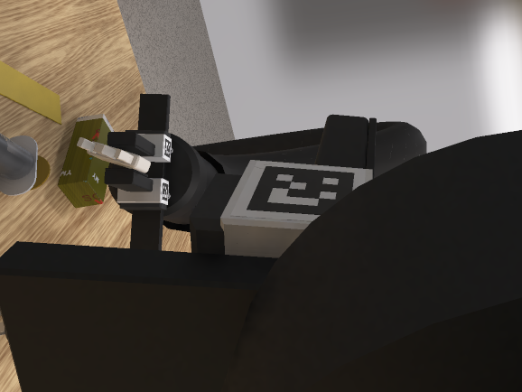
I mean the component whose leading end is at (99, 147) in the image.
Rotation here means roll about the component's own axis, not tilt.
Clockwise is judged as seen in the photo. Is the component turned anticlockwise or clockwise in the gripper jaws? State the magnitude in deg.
17.3° clockwise
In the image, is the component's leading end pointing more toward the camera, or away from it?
toward
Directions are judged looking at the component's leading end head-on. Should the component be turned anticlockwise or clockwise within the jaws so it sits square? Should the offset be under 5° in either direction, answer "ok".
anticlockwise
